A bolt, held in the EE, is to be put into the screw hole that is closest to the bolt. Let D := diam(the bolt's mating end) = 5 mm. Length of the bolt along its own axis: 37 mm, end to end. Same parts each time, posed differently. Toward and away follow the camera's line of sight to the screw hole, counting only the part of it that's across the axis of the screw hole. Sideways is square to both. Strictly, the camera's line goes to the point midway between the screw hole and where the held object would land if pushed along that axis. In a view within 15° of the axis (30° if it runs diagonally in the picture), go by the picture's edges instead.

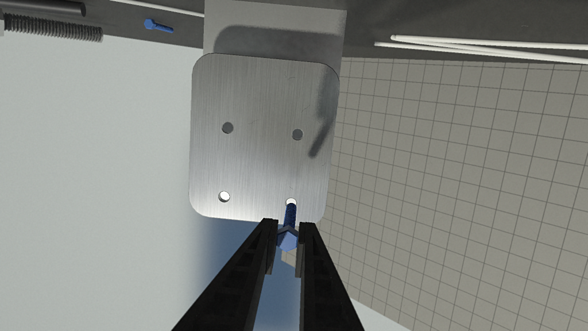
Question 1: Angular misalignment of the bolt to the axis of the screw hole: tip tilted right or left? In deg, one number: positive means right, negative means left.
0
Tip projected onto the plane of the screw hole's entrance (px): (293, 190)

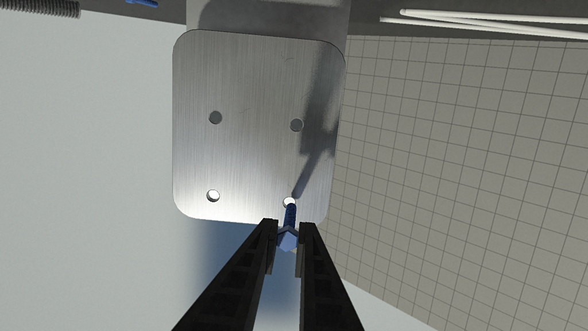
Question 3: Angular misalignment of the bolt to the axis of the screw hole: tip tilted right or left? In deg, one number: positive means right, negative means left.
1
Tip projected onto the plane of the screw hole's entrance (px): (291, 202)

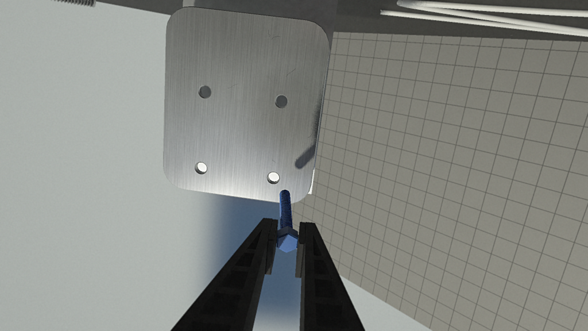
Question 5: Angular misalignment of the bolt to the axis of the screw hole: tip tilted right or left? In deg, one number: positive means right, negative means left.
-10
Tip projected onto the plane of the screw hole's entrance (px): (287, 183)

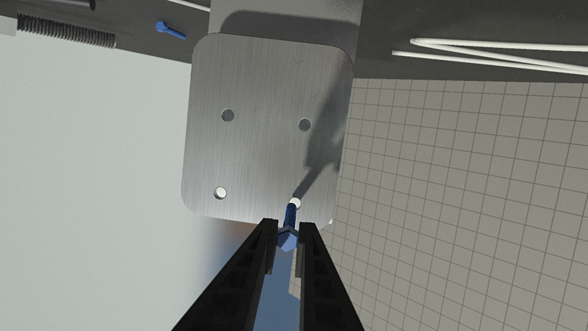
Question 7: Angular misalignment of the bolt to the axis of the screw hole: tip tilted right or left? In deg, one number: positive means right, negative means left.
-2
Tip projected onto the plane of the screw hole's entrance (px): (292, 204)

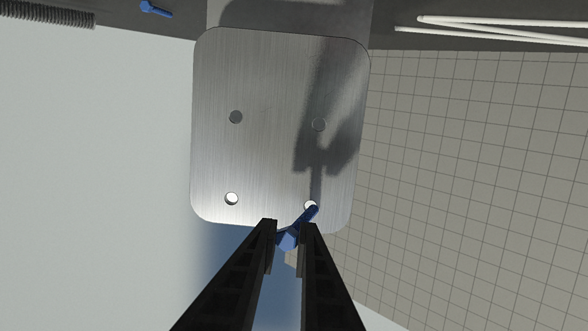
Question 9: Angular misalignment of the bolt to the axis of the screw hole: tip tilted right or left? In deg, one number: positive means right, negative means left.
17
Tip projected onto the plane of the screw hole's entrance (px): (313, 208)

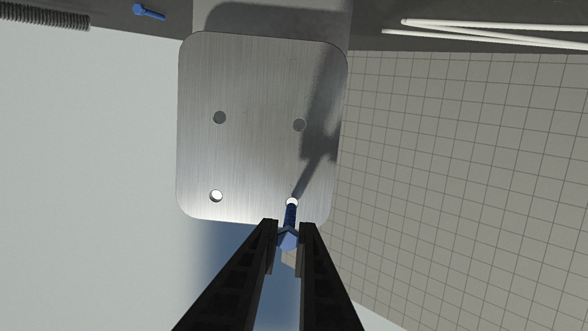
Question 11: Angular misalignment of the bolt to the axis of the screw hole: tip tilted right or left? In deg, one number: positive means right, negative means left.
0
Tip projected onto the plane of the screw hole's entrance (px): (291, 203)

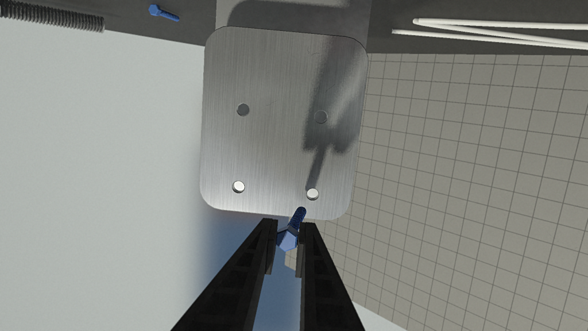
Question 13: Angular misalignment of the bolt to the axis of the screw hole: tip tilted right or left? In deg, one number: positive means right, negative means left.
8
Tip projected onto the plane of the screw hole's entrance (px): (301, 203)

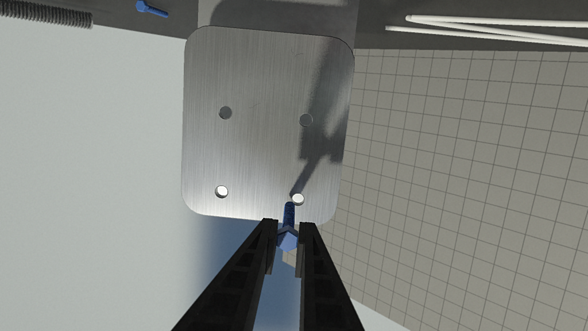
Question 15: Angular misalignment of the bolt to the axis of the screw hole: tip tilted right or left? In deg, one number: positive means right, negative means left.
-1
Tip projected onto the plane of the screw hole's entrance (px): (290, 202)
